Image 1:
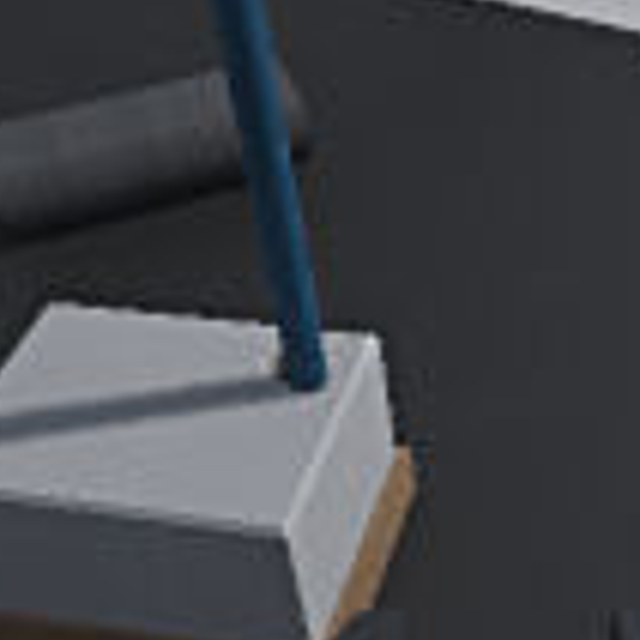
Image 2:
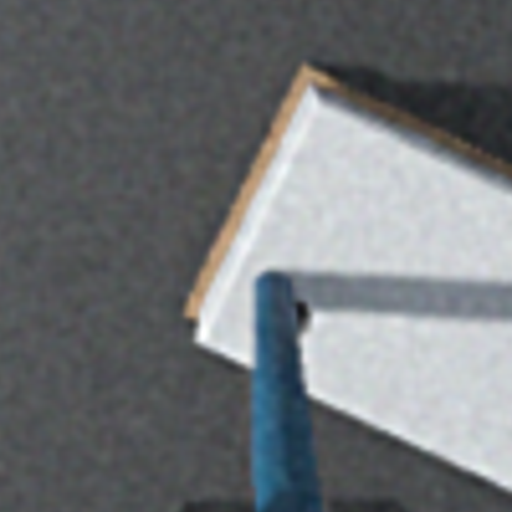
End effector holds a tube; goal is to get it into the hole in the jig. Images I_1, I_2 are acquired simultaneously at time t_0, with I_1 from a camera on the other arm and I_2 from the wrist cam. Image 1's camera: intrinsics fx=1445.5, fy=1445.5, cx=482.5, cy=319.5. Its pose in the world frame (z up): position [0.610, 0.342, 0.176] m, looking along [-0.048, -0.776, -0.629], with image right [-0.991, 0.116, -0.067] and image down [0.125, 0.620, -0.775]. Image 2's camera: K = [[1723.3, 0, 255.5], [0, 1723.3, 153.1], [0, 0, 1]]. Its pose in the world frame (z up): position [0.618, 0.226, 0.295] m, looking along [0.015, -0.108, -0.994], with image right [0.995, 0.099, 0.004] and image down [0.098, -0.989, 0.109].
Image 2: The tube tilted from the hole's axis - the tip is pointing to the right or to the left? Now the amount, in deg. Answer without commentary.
0.0°
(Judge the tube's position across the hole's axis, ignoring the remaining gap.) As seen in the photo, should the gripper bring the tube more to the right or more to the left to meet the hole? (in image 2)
It should bring it more to the right.
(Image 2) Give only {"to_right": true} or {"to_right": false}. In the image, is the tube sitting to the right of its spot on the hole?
{"to_right": false}
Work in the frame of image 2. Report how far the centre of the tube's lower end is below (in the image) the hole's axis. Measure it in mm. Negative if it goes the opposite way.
-5.0
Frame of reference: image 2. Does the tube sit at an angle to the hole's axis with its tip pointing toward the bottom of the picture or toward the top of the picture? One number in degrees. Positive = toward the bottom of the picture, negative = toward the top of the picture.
0.0
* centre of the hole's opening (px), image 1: (286, 364)
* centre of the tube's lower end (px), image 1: (308, 380)
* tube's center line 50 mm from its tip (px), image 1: (252, 85)
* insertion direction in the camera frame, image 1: [0.07, 0.77, 0.63]
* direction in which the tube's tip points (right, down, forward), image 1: [0.07, 0.77, 0.63]
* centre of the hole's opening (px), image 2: (291, 320)
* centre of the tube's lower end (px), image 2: (272, 288)
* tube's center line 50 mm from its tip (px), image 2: (278, 364)
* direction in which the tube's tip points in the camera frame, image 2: [0.00, -0.11, 0.99]
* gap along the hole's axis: 0.1 mm
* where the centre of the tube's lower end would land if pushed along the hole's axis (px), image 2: (272, 288)
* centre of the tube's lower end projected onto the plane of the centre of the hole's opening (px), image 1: (309, 381)
